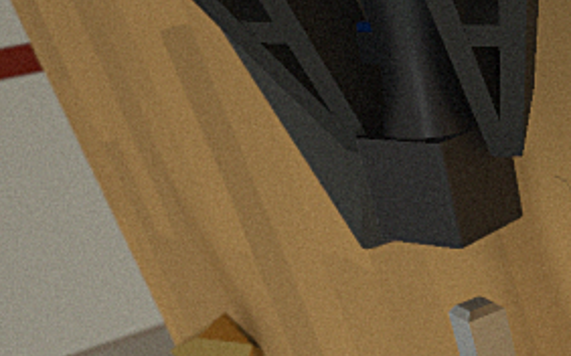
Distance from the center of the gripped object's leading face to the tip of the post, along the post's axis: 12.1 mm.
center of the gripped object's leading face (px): [453, 227]
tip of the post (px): [474, 303]
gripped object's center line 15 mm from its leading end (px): [428, 108]
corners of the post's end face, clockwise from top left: [455, 304], [479, 295], [493, 302], [469, 311]
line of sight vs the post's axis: 69 degrees
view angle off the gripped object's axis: 73 degrees
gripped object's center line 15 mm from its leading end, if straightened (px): [423, 109]
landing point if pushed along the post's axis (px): [475, 312]
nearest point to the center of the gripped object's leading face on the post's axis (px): [453, 220]
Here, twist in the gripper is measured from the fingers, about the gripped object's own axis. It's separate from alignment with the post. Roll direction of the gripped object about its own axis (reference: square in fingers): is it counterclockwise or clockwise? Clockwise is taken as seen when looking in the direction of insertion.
clockwise
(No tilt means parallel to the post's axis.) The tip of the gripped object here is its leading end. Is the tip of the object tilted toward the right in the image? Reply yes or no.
no
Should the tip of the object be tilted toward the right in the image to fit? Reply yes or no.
yes
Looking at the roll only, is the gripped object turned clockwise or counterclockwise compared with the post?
counterclockwise
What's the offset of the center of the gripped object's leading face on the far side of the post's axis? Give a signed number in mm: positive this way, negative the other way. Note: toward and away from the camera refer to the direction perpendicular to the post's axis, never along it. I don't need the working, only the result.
-3.4
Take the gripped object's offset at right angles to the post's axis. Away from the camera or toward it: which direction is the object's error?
Toward the camera.
